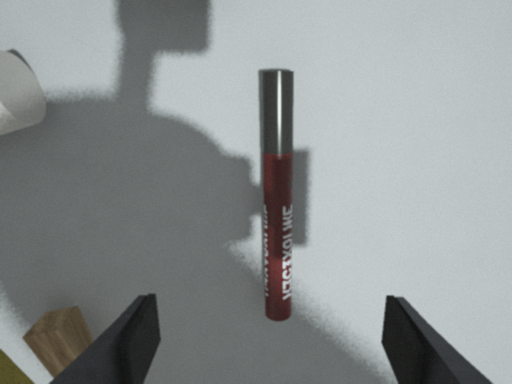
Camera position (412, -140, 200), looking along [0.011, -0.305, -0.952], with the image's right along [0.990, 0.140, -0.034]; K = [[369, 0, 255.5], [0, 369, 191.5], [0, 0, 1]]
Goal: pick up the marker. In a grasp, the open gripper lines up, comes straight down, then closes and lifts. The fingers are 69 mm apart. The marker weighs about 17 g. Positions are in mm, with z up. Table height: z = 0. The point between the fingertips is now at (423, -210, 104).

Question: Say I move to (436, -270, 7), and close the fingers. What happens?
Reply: It's held firmly, and lifts cleanly.

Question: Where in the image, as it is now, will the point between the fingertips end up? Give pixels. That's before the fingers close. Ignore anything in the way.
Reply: (275, 303)

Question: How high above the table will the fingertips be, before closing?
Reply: 7 mm
